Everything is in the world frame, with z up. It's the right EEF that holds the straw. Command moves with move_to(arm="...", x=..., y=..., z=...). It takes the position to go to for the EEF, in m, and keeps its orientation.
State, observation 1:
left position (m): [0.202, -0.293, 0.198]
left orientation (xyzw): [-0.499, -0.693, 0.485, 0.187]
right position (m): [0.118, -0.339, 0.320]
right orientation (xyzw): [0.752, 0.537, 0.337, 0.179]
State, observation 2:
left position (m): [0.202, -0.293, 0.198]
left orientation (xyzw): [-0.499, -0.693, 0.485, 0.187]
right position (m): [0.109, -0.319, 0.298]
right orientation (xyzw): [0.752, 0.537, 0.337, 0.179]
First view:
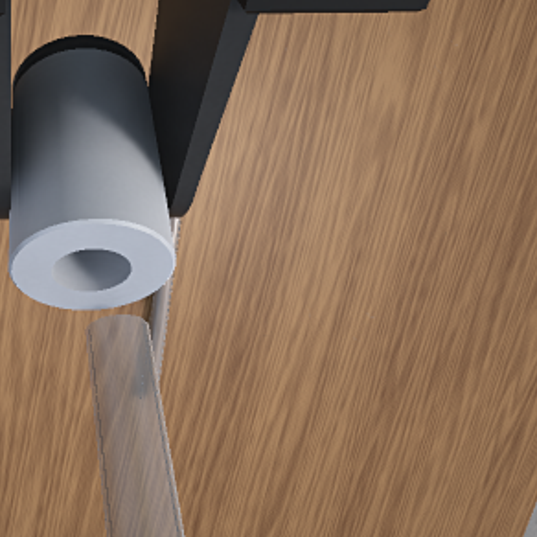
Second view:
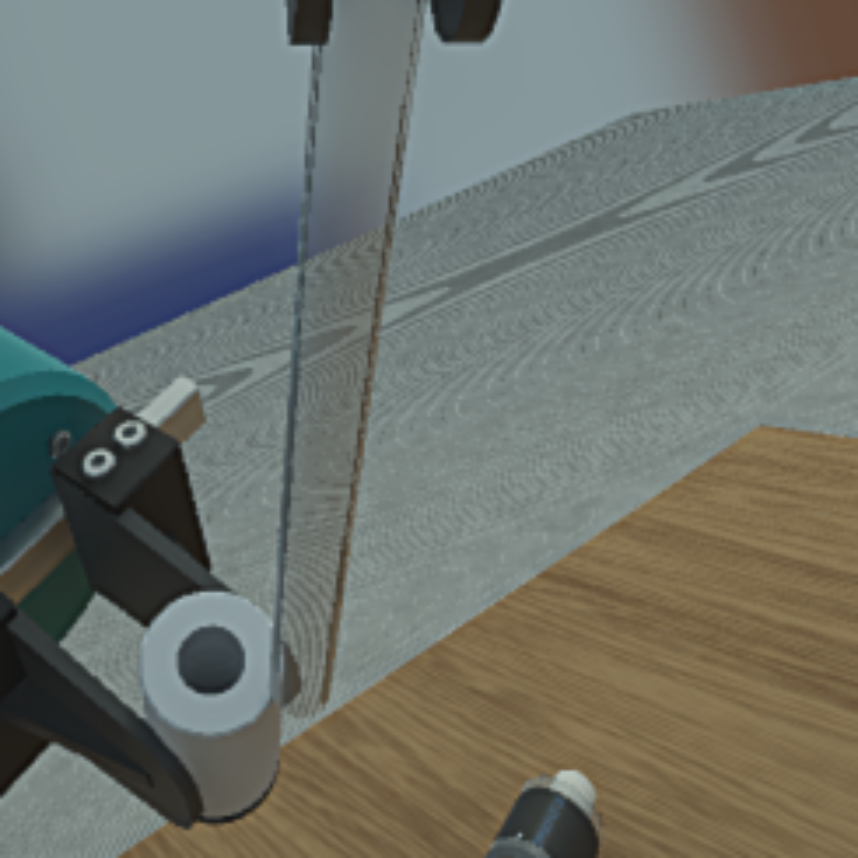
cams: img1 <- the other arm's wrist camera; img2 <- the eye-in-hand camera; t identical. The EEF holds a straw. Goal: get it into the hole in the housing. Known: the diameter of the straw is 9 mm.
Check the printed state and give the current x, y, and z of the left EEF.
[0.202, -0.293, 0.198]
